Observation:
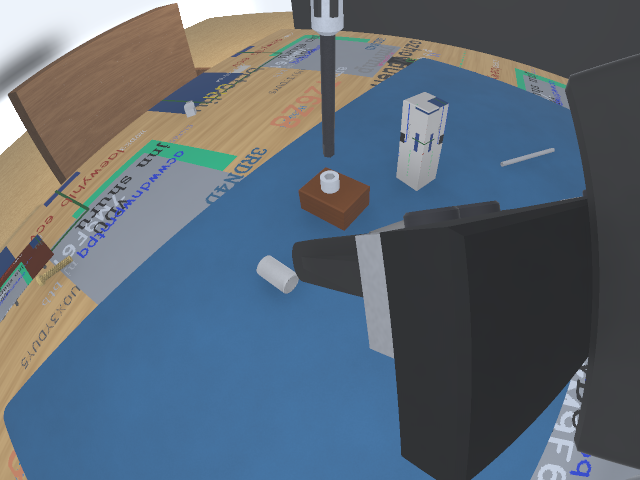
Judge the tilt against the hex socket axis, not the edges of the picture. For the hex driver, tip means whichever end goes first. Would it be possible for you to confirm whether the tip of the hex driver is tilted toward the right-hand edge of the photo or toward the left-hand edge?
It is tilted toward the left-hand edge.
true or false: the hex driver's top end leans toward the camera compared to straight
true
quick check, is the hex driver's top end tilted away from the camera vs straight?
no
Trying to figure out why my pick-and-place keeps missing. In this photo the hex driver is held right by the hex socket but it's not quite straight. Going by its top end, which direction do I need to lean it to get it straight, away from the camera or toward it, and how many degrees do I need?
Away from the camera, 8°
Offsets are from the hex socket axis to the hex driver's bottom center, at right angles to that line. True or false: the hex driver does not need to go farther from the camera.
False
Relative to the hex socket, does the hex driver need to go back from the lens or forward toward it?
Back from the lens, 3 mm.
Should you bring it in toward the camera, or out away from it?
Out away from it
